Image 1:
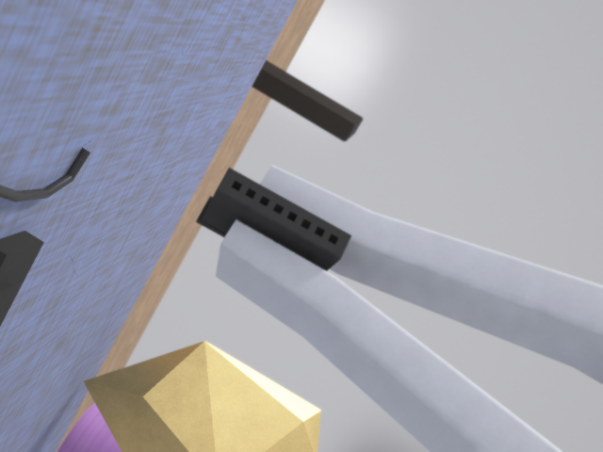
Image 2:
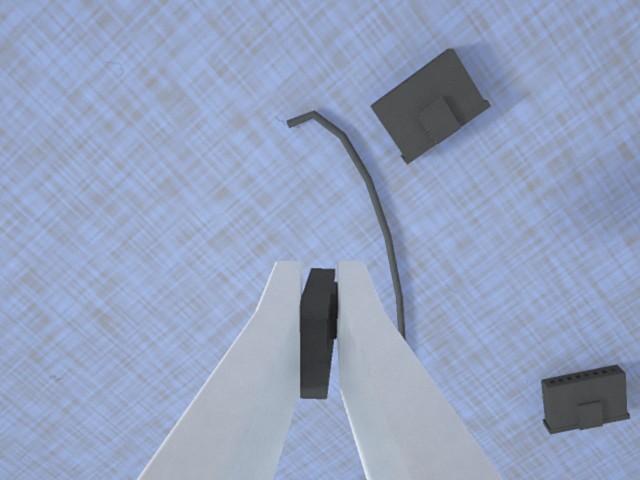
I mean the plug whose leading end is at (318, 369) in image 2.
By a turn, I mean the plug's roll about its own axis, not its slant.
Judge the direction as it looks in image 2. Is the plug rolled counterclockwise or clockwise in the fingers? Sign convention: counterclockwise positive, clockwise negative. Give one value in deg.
-4
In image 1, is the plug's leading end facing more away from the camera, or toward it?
Toward
